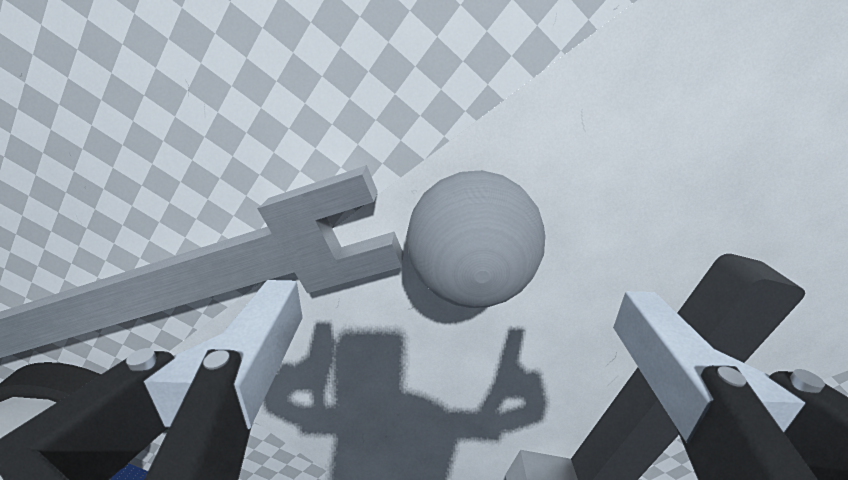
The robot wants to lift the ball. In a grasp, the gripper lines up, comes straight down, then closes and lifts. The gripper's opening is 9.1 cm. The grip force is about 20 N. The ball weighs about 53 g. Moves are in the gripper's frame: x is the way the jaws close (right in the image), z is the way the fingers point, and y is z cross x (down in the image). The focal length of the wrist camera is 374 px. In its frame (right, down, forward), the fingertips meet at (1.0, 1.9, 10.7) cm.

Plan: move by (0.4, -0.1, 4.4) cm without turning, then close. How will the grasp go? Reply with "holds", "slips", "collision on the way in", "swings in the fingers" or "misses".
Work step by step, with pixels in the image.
Open fingertips: (344, 229) and (579, 236)
Their height above the table: 3.4 cm
Way in: clear.
The fingers overlap it by 2.1 cm from their tips.
Width at the pads: 5.3 cm
Once gripped, the pads press on it about 10° from head-on.
Weight: about 53 g
Center of mass: (474, 239), 0.6 cm horizontally from the middle of where it's gripped
The pads can hold that.
Answer: holds

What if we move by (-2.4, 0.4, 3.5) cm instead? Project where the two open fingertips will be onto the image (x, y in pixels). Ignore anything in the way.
(264, 250) and (509, 257)

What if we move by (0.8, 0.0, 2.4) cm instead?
(345, 257) and (610, 266)

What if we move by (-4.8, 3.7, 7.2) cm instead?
(259, 268) and (440, 274)

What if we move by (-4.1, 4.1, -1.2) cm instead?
(175, 425) and (468, 435)
